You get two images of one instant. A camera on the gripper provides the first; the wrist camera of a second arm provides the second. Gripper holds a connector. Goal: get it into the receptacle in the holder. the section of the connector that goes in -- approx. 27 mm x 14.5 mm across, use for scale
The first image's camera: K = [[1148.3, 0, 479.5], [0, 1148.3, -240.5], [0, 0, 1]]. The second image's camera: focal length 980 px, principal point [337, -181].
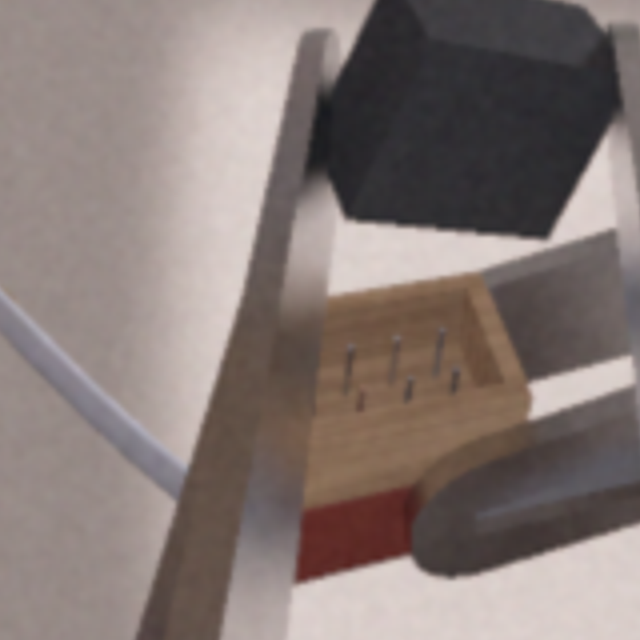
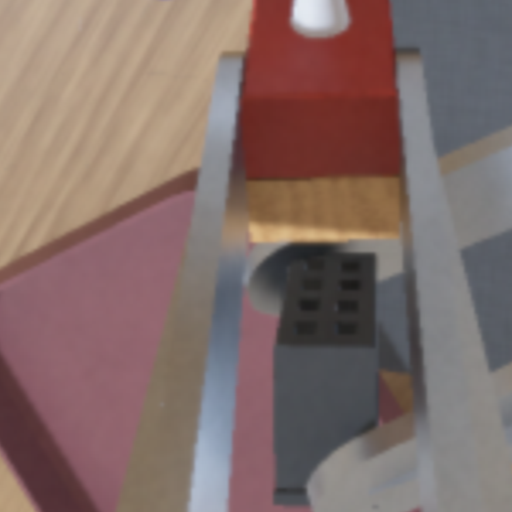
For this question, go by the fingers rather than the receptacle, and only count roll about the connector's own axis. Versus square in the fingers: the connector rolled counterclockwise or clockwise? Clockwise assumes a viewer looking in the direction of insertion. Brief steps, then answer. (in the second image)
Across its leading end, its midline runs from [283, 293] to [375, 295]
Square in the fingers, that would run from [285, 304] to [371, 284]
So it's rolled about 25° counterclockwise
So: Counterclockwise
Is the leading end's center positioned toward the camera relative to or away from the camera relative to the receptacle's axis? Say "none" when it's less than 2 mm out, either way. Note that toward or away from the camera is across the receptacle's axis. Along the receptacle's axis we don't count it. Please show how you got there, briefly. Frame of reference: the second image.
The second image: leading end at [329, 294], receptacle at [326, 156]
The first image: leading end at [428, 189], receptacle at [381, 353]
Let g be the gap along the axis, d the offset away from the second image's camera, and s the offset to the right in the second image
s ≈ -0.4 mm
In the second image it looks 20.6 mm out along the axis: 0.75 g - 0.66 d = 20.6
In the first image it looks 2.9 mm across the axis (right is positive): -0.94 d + 0.33 s = 2.9
Solving: g = 24.6 mm, d = -3.2 mm
So: Toward
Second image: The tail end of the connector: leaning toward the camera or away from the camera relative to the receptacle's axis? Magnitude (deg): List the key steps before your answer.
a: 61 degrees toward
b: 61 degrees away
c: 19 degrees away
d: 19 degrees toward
Leading end at [329, 294]
20 mm back along its center line: [330, 417]
If it were straight, that would be at [333, 384]
The difference has a component of 37.1 px toward the camera
At about 5.75 px/mm, that's 37.1 / 5.75 = 6.5 mm
Its tail end leans asin(6.5 / 20) = 19° that way, so its leading end points away from the camera
So: d
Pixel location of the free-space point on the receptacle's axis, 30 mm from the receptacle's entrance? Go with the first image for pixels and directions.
[408, 156]
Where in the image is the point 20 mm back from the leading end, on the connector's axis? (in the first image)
[501, 46]
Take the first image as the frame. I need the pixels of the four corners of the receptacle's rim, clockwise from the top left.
[260, 324], [466, 288], [505, 382], [281, 428]
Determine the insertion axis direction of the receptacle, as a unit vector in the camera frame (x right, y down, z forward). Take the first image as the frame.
[-0.13, 0.93, 0.35]
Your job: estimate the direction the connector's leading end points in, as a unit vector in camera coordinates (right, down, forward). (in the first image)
[-0.42, 0.88, 0.20]
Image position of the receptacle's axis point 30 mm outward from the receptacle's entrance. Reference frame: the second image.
[332, 303]
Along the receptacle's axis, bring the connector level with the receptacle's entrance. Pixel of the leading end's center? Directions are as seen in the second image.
[324, 171]
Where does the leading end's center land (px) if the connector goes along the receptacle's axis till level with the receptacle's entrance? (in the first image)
[405, 346]
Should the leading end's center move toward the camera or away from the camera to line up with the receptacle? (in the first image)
Toward
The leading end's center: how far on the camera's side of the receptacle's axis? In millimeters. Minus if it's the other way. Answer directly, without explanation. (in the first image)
-1.4
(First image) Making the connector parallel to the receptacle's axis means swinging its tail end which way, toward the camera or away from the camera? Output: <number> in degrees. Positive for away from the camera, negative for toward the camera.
-8
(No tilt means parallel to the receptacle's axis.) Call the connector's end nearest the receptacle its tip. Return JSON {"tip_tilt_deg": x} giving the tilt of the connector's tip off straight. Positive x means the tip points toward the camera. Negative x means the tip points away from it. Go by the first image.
{"tip_tilt_deg": 8}
